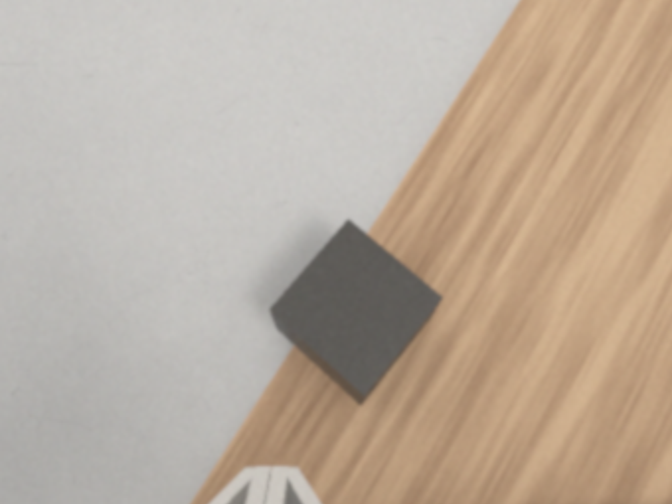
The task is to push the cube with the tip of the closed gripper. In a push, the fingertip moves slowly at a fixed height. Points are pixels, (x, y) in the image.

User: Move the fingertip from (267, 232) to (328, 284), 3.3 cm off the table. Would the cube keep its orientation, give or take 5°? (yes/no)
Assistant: yes
